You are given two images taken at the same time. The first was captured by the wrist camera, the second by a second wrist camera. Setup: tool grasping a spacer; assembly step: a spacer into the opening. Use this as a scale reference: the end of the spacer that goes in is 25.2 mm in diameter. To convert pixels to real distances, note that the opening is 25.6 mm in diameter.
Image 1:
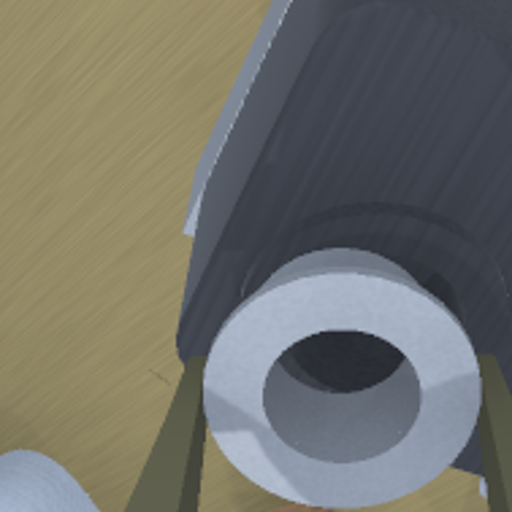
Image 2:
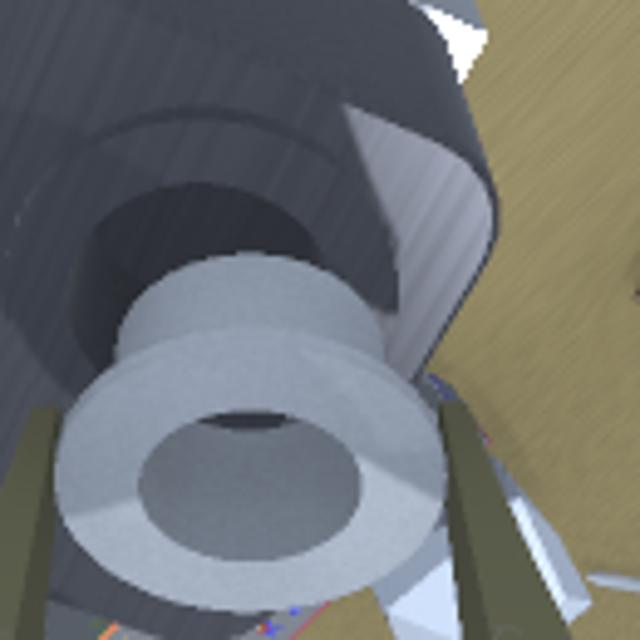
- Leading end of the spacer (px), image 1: (340, 332)
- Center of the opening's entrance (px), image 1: (374, 328)
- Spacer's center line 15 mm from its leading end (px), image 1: (341, 390)
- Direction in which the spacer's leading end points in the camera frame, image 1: [-0.03, -0.41, 0.91]
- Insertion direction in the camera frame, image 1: [-0.03, -0.57, 0.82]
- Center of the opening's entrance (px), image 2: (200, 303)
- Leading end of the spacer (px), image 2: (249, 358)
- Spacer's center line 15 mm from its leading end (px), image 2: (250, 474)
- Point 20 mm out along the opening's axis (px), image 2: (195, 421)
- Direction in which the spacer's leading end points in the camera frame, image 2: [-0.02, -0.62, 0.78]
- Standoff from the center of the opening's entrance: 4.9 mm
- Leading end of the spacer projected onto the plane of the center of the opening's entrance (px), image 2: (249, 331)
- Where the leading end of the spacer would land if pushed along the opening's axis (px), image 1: (340, 310)
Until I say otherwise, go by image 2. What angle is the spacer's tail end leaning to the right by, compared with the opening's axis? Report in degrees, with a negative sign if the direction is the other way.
0
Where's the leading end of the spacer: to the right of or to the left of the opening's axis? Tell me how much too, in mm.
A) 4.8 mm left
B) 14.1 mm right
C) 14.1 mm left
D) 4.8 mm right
D
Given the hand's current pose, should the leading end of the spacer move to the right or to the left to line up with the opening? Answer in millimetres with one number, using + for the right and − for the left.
-4.8
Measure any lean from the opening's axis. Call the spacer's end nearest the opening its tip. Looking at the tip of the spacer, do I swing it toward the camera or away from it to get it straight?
Away
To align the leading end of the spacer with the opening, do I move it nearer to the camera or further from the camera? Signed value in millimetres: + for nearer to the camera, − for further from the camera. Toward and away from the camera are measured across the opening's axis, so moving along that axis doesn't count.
3.0
